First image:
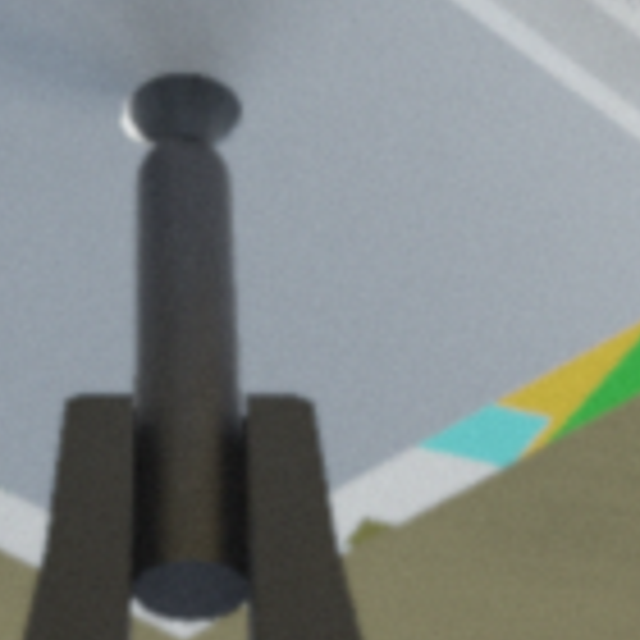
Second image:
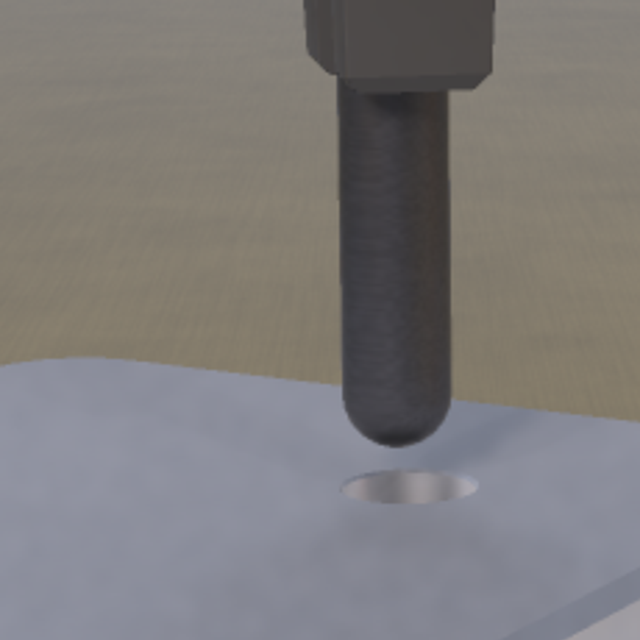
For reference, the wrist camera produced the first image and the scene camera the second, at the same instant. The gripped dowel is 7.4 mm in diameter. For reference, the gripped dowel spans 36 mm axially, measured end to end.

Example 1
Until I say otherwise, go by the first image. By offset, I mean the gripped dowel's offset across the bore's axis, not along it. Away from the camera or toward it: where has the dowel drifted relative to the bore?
Away from it
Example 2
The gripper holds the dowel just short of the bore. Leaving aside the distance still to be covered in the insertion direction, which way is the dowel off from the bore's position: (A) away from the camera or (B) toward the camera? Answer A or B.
A
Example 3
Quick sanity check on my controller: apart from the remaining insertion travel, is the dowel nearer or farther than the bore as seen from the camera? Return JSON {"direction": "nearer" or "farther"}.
{"direction": "farther"}
